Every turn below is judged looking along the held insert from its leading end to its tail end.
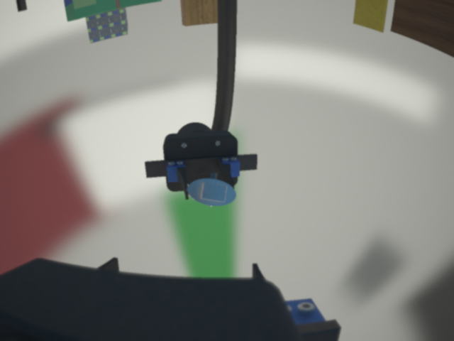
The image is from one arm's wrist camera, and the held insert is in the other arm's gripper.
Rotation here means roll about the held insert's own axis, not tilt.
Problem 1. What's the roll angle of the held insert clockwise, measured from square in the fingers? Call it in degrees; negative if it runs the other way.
13.7
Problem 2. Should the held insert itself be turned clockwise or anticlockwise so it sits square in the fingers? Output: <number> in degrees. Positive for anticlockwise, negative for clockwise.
13.7
